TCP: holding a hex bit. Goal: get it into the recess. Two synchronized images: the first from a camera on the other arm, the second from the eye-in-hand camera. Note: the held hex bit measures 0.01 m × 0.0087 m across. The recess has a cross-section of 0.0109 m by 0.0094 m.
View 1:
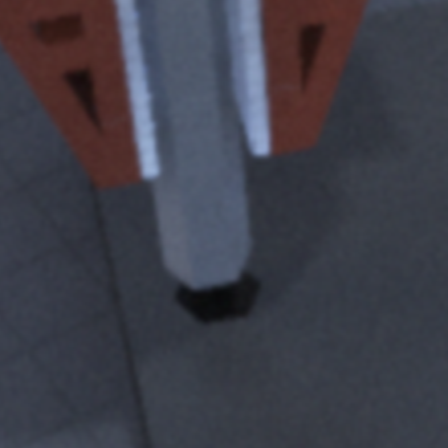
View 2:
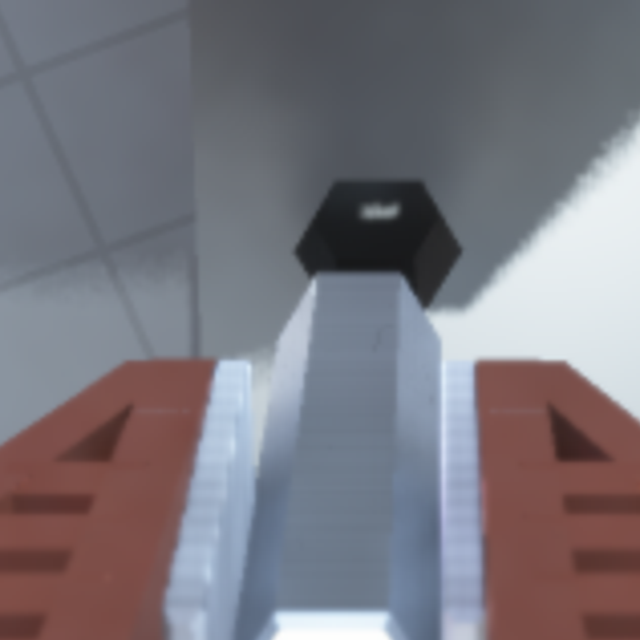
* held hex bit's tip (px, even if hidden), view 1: (208, 261)
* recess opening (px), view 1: (217, 291)
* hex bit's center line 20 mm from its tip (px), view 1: (191, 127)
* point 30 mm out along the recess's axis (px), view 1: (206, 92)
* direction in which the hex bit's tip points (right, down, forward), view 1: [0.07, 0.56, 0.82]
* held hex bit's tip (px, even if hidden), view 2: (360, 336)
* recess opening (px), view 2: (378, 251)
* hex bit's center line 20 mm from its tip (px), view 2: (350, 472)
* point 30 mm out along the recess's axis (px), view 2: (391, 442)
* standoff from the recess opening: 8.0 mm
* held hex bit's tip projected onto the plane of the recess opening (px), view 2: (358, 291)
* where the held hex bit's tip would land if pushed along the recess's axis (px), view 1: (211, 309)
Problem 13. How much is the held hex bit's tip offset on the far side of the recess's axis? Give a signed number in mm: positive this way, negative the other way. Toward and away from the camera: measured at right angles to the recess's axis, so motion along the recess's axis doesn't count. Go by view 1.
-2.9
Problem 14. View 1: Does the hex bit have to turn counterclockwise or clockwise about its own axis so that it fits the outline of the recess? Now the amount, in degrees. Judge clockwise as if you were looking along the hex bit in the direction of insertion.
1 degree clockwise
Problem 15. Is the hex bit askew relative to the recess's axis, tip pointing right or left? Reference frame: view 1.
right
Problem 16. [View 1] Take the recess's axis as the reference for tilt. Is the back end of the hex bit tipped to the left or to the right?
left
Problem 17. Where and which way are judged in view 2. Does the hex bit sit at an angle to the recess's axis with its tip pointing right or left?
right
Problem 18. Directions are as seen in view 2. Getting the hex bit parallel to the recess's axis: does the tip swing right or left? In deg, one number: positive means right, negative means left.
-2
